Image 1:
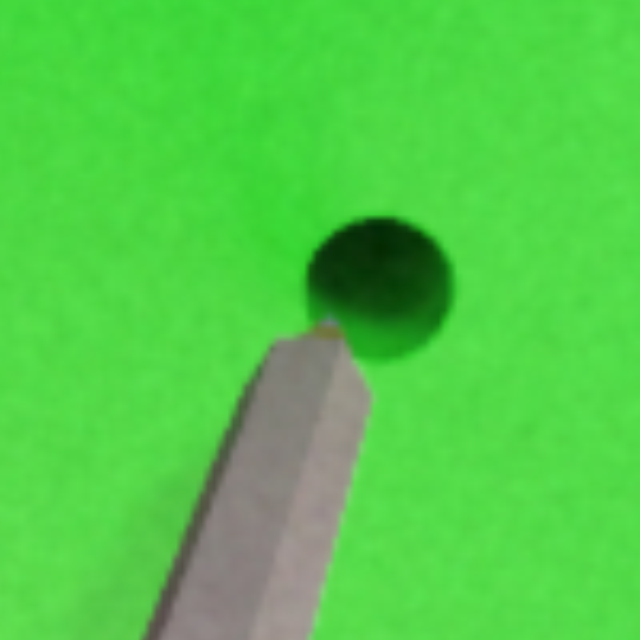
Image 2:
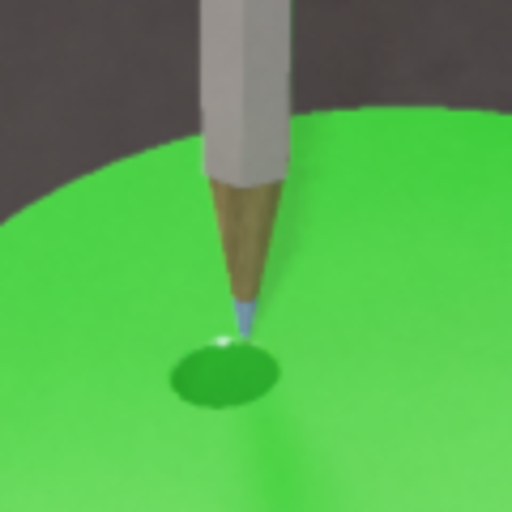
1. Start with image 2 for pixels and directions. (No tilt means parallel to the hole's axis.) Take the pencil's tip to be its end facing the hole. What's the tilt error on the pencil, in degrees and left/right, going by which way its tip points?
6° left

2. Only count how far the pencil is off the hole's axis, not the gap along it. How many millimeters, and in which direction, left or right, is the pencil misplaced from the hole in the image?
2.2 mm, right

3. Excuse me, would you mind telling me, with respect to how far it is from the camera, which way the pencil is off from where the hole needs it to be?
Too far from the camera

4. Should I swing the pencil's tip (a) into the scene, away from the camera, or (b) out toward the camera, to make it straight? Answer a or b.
a

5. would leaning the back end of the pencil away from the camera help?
no

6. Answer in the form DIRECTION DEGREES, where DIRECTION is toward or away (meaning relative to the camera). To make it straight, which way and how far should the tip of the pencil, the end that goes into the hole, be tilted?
away 2
